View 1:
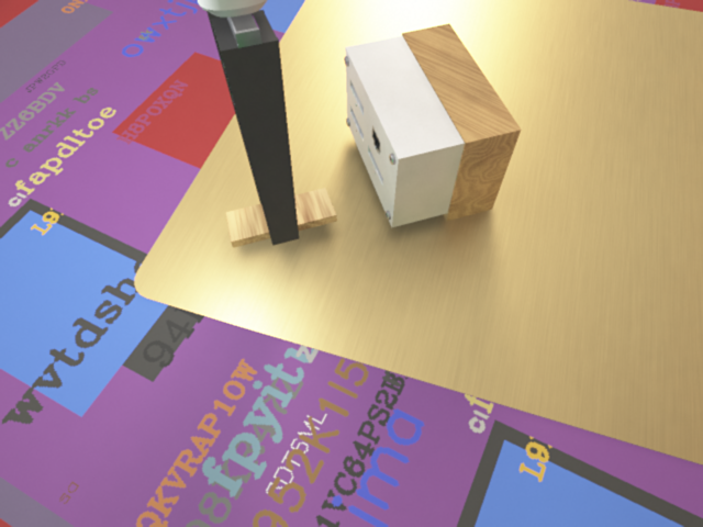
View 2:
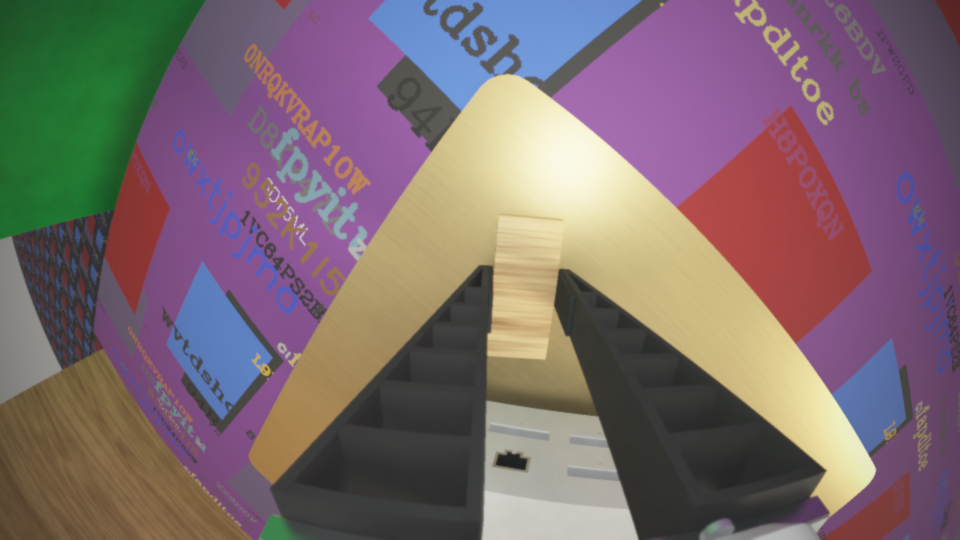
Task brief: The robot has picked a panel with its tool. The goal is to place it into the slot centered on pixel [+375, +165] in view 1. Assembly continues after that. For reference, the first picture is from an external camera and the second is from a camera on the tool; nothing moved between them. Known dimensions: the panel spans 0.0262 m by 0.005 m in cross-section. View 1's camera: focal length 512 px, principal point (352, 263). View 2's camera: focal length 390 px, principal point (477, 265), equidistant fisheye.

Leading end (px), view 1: (331, 204)
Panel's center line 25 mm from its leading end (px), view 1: (290, 214)
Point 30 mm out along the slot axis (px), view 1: (325, 177)
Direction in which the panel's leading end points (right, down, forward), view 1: [0.96, -0.26, 0.12]
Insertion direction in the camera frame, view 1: [0.96, -0.26, 0.14]
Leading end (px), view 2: (515, 355)
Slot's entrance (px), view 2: (519, 431)
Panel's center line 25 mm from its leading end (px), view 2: (522, 303)
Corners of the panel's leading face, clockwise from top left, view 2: (486, 350), (543, 354), (545, 359), (486, 355)
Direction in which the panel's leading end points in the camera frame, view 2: [-0.07, 0.96, 0.26]
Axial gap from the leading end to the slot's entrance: 29.4 mm
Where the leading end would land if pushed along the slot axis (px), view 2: (509, 407)
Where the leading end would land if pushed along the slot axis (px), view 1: (378, 192)
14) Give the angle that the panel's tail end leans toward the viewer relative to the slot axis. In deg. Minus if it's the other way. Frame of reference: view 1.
-1
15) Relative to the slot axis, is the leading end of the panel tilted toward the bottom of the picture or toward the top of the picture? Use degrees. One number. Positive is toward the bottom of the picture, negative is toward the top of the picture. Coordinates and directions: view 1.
0
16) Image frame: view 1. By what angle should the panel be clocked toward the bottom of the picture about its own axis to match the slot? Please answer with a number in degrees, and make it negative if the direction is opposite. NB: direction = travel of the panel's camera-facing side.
12
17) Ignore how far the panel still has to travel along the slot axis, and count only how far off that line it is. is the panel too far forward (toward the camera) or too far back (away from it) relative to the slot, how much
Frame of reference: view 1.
too far back, 8.6 mm
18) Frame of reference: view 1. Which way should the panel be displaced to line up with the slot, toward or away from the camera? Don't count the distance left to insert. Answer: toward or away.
toward
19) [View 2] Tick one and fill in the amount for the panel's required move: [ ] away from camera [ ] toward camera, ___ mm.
Toward camera, 17.2 mm
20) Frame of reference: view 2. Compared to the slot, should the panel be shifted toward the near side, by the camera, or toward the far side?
Toward the near side, 17.2 mm.
